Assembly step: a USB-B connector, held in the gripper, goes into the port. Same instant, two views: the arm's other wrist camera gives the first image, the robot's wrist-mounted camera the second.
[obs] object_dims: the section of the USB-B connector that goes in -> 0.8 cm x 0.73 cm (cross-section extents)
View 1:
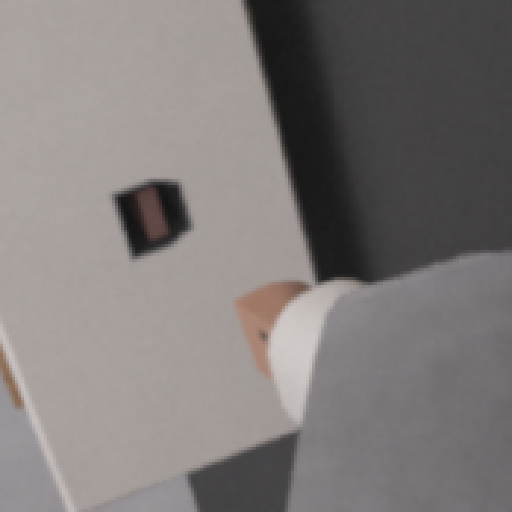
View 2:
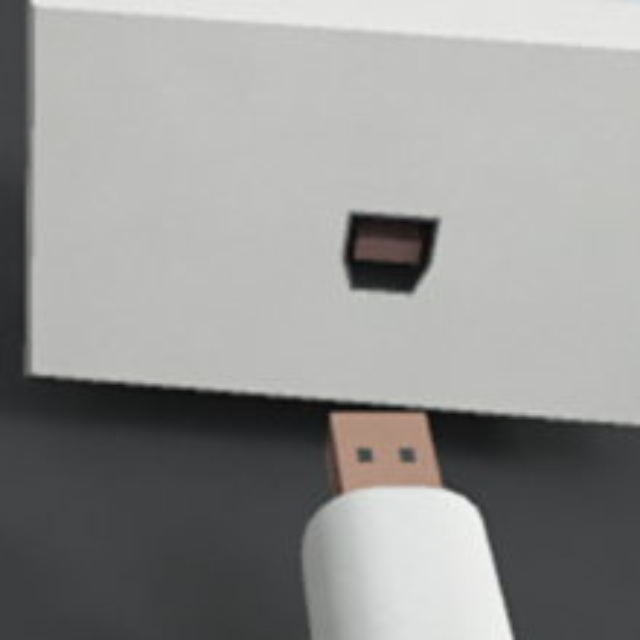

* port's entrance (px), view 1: (154, 216)
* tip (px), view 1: (275, 319)
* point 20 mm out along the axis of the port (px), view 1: (198, 280)
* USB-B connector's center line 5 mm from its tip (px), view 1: (297, 333)
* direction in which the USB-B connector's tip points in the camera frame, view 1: [-0.36, -0.25, 0.90]
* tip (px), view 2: (371, 444)
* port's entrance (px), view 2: (387, 253)
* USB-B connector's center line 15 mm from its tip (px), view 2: (394, 566)
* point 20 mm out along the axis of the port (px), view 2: (402, 345)
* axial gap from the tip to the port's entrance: 0.0292 m
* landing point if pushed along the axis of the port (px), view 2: (355, 297)
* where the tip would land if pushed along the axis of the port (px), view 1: (198, 220)
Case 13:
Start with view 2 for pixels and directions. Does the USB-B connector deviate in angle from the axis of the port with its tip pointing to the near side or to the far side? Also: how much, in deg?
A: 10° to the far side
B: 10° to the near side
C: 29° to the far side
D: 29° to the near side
B
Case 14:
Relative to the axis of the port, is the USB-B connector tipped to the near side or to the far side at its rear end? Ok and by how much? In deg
far side, 10°
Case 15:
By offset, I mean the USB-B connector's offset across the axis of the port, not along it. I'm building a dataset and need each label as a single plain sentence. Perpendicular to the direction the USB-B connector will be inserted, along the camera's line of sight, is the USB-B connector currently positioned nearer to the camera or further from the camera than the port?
It is positioned further from the camera.
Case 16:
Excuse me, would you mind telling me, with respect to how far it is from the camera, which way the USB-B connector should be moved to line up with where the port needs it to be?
Nearer the camera
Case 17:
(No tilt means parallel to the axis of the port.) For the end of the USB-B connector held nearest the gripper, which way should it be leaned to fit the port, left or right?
left
